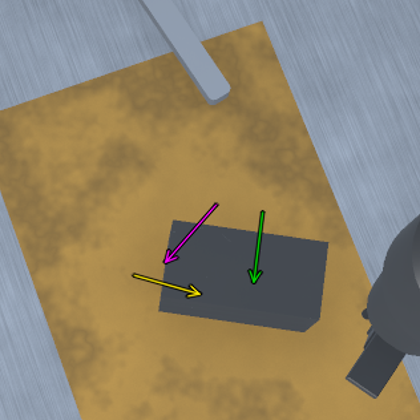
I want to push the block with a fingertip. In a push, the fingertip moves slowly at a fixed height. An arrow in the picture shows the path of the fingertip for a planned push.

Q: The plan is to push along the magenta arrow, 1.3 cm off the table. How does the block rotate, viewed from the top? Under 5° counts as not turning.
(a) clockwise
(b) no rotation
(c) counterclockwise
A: c
